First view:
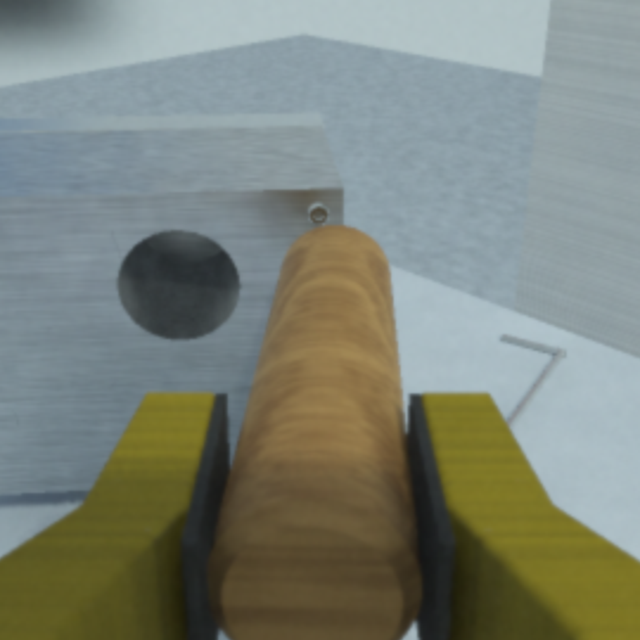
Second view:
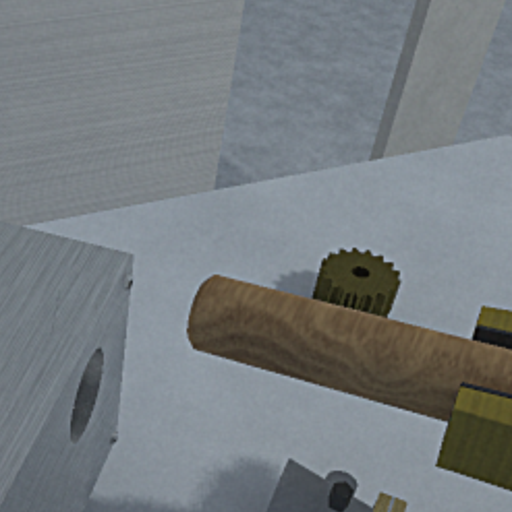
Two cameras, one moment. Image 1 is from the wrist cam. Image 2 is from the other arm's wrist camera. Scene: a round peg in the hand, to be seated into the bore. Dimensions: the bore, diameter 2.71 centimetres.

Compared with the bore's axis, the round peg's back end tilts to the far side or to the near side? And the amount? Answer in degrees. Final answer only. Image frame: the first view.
near side, 6°

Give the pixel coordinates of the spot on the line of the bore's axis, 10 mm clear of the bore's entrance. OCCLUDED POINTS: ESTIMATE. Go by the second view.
x=122, y=405

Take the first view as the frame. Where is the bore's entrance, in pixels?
x=179, y=286

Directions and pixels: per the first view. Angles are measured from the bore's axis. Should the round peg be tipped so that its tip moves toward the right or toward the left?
Its tip should move toward the left.

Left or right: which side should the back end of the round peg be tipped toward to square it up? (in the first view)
Right

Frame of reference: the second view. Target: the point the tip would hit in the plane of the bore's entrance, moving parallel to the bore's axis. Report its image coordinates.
x=127, y=292

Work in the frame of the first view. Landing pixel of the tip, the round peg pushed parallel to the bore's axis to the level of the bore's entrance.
x=325, y=234

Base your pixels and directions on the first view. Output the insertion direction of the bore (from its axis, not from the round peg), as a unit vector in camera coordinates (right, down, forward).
[-0.09, -0.46, 0.88]

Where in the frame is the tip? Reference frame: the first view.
x=335, y=274

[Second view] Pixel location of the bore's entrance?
x=87, y=396

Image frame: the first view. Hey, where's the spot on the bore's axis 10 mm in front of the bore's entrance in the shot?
x=176, y=306

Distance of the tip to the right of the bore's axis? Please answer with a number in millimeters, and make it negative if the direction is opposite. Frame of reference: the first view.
+32.8

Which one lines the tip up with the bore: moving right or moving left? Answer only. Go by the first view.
left

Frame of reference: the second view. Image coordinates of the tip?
x=199, y=310

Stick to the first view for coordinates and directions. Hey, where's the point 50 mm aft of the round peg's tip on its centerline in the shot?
x=327, y=386

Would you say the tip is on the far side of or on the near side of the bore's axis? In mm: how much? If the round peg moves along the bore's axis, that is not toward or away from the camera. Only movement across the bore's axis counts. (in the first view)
near side, 10.7 mm

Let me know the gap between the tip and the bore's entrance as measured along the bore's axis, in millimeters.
21.3 mm

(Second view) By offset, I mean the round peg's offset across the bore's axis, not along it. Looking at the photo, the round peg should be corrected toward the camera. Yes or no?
Yes

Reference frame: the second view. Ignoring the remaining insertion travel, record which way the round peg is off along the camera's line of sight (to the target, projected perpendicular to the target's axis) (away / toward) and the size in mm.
Away, 15.8 mm
